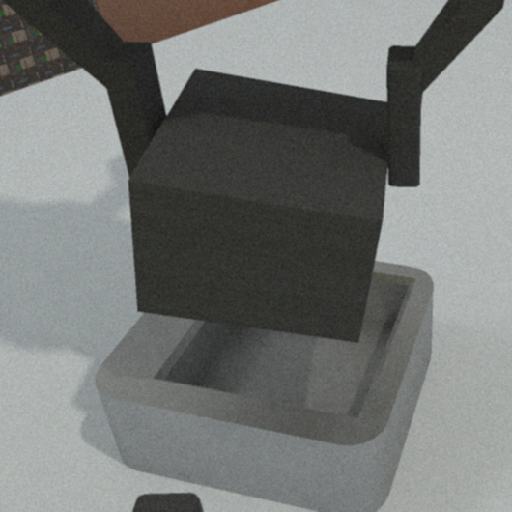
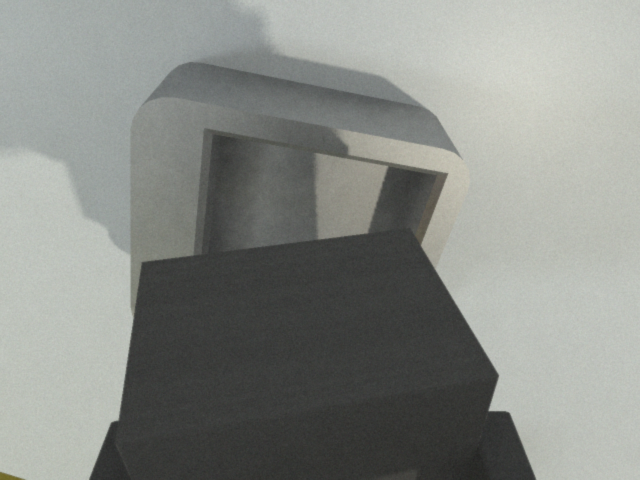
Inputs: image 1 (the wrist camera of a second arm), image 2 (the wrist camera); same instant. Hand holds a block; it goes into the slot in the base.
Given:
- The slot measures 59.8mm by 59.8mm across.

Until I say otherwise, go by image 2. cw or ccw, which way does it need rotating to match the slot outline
cw

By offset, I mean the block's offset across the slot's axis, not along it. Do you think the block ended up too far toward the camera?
No

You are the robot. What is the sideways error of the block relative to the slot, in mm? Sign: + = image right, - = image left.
-4 mm

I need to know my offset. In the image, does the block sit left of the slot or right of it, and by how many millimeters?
Left of it, 4 mm

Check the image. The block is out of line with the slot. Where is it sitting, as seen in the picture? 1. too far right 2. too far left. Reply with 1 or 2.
2

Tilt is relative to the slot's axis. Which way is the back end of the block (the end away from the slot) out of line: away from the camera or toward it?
Away from the camera

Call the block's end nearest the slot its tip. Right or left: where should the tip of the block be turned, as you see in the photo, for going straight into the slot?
right
